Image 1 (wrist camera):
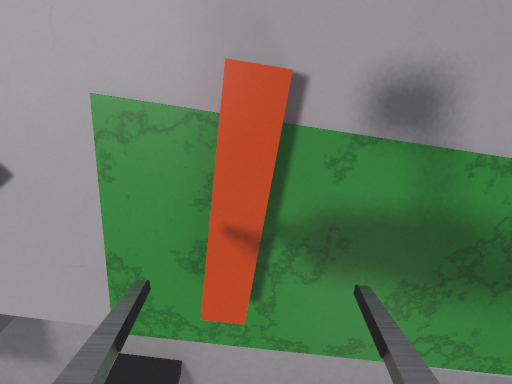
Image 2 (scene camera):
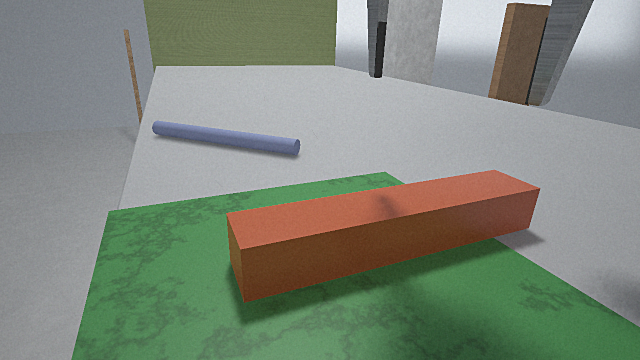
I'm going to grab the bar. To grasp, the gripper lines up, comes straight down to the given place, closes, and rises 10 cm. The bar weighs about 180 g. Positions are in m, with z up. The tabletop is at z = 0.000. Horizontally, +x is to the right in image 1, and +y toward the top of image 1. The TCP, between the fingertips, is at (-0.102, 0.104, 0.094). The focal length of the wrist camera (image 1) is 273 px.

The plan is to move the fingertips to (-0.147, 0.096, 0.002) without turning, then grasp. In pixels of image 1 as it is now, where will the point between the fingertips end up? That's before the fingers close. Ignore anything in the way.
(196, 205)

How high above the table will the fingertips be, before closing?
0.002 m

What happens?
A finger hits the bar on the way in.
